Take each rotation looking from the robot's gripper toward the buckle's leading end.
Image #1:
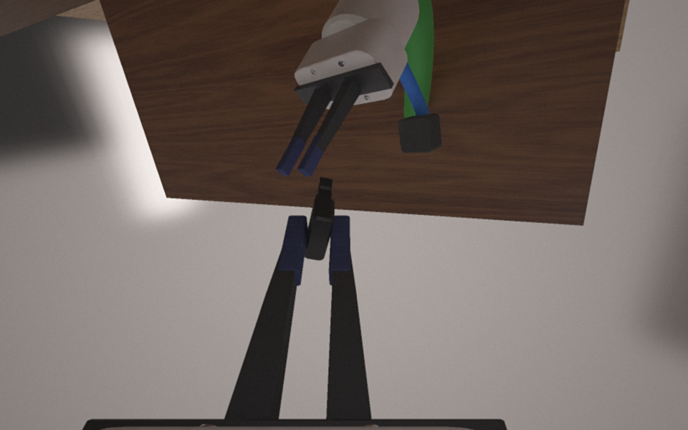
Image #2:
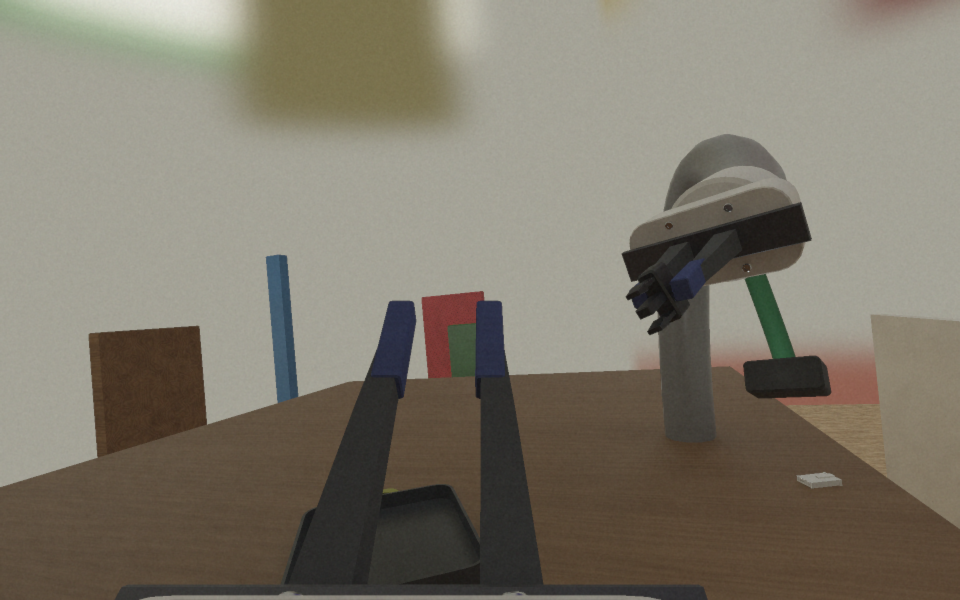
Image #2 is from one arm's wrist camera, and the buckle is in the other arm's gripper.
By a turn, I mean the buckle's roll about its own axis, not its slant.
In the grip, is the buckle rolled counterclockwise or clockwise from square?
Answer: clockwise
